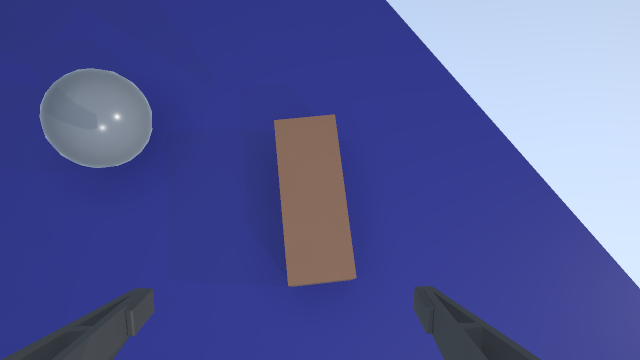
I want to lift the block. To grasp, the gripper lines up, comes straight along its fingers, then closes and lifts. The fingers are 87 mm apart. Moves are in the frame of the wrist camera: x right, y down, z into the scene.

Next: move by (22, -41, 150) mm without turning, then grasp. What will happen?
It's held firmly, and lifts cleanly.
